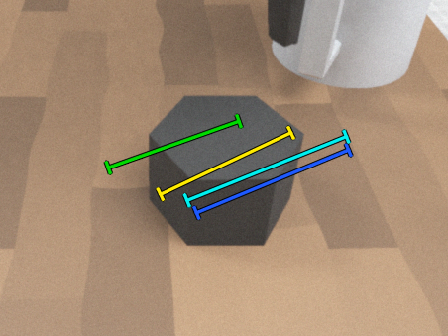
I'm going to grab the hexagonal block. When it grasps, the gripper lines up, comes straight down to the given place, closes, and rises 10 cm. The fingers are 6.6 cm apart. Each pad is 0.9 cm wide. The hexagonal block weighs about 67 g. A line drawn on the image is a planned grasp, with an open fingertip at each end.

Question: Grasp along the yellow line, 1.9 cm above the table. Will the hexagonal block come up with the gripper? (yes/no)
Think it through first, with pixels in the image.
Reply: Open fingertips: (160, 194) and (290, 132)
Way in: clear.
The fingers overlap it by 1.5 cm from their tips.
Width at the pads: 5.0 cm
Once gripped, the pads press on it head-on.
Weight: about 67 g
Center of mass: (222, 168), 0.0 cm horizontally from the middle of where it's gripped
The pads can hold that.
Answer: yes
